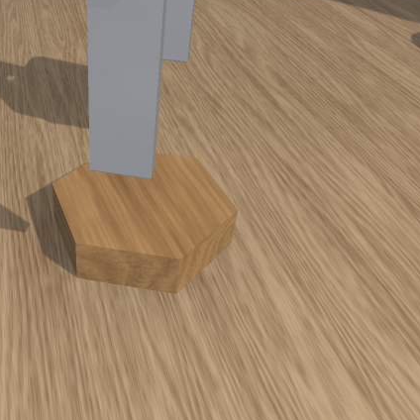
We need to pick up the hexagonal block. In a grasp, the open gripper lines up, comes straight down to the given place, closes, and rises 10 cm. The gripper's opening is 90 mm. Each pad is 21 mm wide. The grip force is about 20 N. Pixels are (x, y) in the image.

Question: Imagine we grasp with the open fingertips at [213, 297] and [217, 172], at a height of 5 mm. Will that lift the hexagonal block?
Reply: No.
